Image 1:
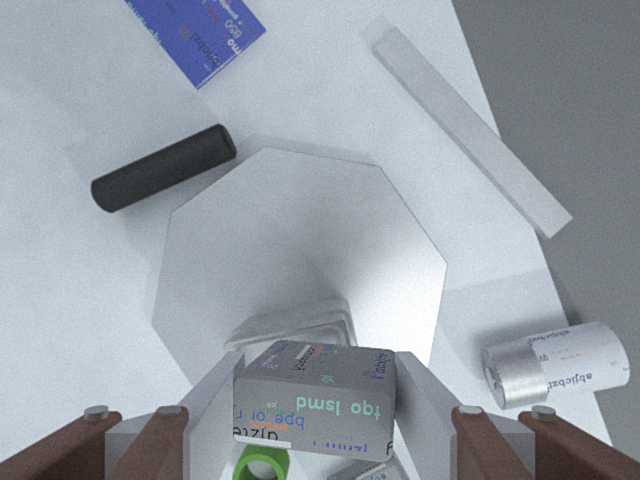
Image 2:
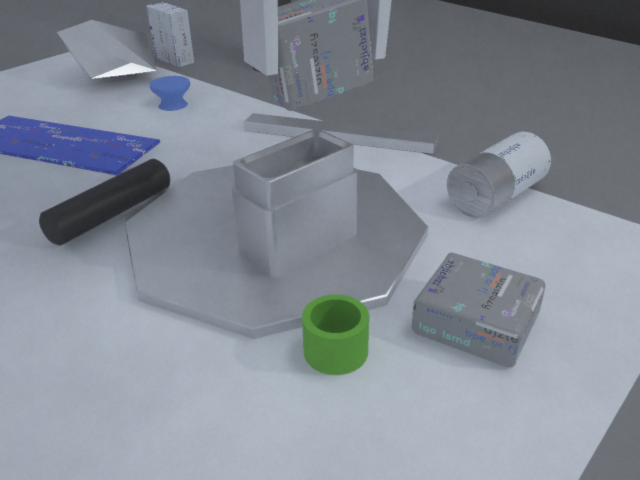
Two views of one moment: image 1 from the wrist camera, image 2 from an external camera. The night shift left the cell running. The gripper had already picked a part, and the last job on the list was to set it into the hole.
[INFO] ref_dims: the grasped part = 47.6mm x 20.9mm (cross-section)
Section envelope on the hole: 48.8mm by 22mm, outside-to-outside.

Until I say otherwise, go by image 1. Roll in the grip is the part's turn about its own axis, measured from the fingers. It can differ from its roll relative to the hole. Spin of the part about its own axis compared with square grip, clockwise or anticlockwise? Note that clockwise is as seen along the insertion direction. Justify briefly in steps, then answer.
Across its leading end, its midline runs from (275, 365) to (394, 376)
Square in the fingers, that would run from (275, 367) to (394, 374)
So it's rolled about 2° clockwise
Answer: clockwise

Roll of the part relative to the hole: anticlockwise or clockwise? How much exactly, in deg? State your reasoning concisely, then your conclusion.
Across its leading end, its midline runs from (275, 365) to (394, 376)
Matched to the hole, that would run from (276, 379) to (393, 361)
So it's rolled about 14° clockwise
Answer: 14° clockwise

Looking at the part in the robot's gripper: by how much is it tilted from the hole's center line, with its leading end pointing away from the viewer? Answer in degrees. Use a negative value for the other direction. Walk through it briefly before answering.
If it were straight, the part would be seen about 17° from end-on
It's seen about 20° from end-on
Its rear end leans 20 - 17 = 3° away from the viewer, so its leading end points toward the viewer
Answer: -3

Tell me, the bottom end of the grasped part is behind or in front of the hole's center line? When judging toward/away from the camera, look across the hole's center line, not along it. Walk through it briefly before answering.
Image 1: leading end at (333, 370), hole at (289, 362)
Image 2: leading end at (323, 89), hole at (294, 153)
Let g be the gap along the axis, d the offset away from image 1's camera, and s the offset to the right in image 1
s ≈ 18.0 mm
In image 1 it looks -4.1 mm out along the axis: 0.3 g + 0.94 d - 0.14 s = -4.1
In image 2 it looks 30.0 mm out along the axis: 0.89 g - 0.44 d + 0.09 s = 30.0
Solving: g = 26.8 mm, d = -10.2 mm
Answer: in front
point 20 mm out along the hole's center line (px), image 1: (283, 377)
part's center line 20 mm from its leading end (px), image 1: (323, 389)
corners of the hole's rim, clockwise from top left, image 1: (231, 349), (338, 327), (348, 376), (241, 397)
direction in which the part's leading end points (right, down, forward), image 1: [0.19, -0.03, 0.98]
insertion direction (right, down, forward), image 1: [0.06, -0.01, 1.00]
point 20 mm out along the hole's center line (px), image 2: (292, 115)
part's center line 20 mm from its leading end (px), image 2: (318, 51)
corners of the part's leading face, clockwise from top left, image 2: (273, 98), (353, 69), (373, 81), (290, 112)
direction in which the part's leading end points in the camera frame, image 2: [0.13, 0.78, 0.61]
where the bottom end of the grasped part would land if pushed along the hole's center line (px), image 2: (324, 139)
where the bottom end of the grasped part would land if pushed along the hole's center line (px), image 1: (335, 352)

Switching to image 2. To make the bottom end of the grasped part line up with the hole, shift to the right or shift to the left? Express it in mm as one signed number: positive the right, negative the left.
-15.2

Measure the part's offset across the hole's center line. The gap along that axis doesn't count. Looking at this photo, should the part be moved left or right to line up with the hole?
It should be moved left.
